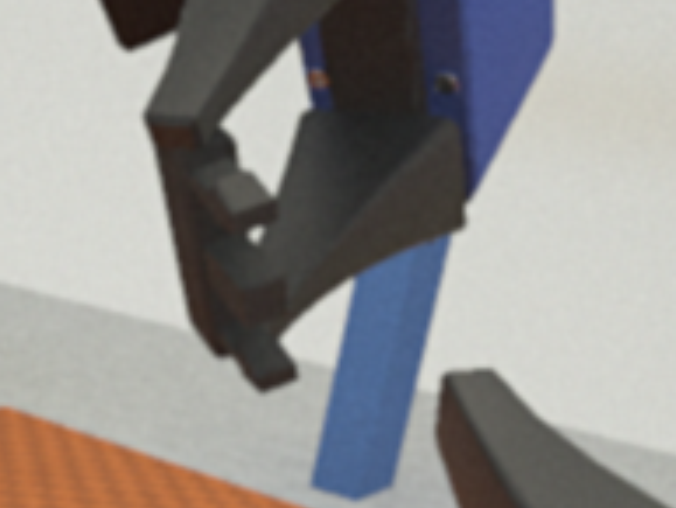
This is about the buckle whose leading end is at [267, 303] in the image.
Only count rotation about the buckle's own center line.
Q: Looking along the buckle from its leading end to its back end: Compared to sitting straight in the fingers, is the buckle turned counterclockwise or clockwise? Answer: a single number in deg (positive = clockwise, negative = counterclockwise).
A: 9
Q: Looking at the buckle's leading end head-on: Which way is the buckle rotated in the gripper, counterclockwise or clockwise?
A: Clockwise
